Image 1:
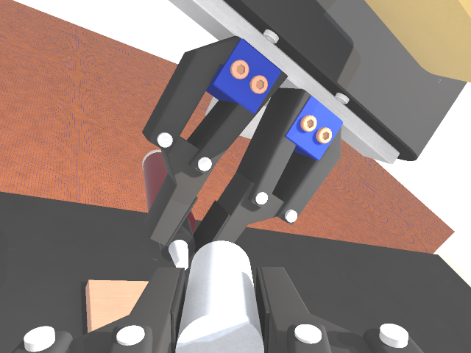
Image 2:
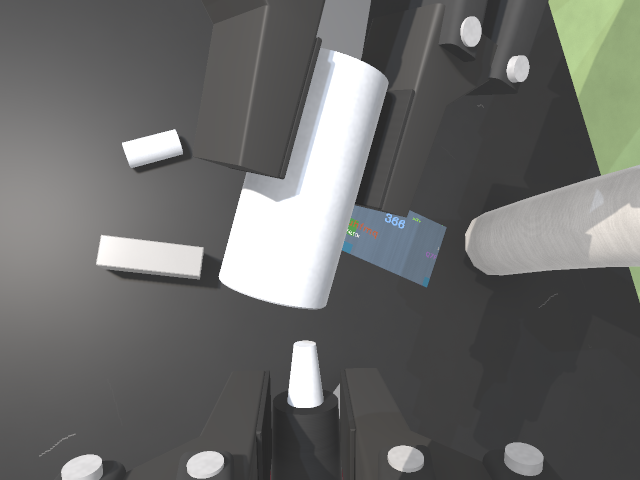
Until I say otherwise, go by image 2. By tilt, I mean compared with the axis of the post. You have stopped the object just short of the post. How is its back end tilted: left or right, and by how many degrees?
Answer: Right, 16°

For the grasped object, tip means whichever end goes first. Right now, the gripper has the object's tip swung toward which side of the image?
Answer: Left

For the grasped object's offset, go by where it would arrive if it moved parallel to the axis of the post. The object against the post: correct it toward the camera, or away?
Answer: away

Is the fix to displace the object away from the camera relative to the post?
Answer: Yes

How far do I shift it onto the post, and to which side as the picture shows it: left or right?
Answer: 5.6 mm to the right
